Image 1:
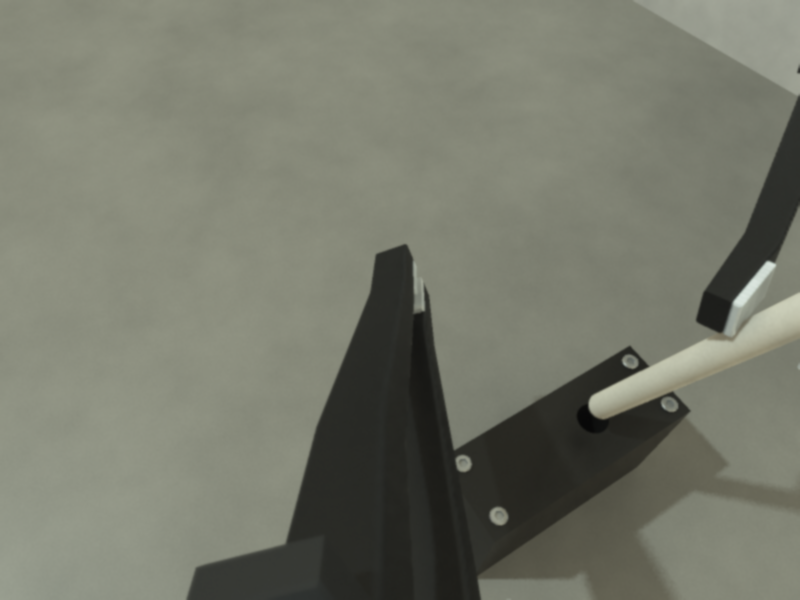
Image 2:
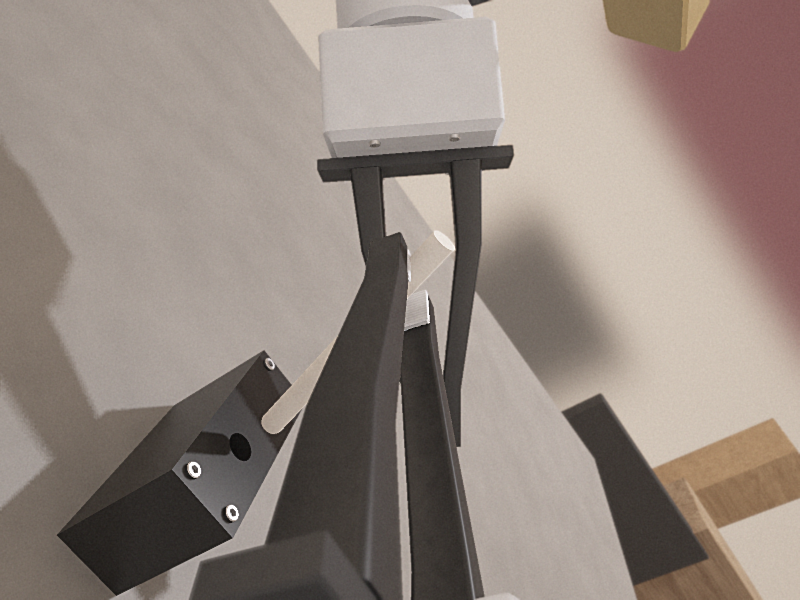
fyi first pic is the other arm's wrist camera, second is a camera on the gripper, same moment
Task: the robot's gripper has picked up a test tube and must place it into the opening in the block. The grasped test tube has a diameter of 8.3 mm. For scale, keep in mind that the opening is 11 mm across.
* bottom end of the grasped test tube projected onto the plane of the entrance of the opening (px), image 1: (587, 424)
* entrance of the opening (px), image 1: (592, 418)
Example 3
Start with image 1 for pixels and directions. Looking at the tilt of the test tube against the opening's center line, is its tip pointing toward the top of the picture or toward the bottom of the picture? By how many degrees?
11 degrees up
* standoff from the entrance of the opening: 13.9 mm
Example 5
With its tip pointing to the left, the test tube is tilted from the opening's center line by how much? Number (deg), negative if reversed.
11
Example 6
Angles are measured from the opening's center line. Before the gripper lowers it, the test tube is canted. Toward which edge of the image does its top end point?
Right
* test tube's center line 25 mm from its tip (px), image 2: (309, 383)
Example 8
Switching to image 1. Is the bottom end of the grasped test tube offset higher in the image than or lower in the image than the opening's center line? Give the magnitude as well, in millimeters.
2.1 mm lower
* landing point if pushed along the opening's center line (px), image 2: (242, 440)
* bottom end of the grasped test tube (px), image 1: (599, 406)
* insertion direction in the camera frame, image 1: [-0.02, 0.57, 0.82]
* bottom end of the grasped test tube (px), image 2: (270, 425)
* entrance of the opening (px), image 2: (240, 446)
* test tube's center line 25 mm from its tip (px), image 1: (643, 386)
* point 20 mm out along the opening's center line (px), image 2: (281, 423)
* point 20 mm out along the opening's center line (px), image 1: (610, 392)
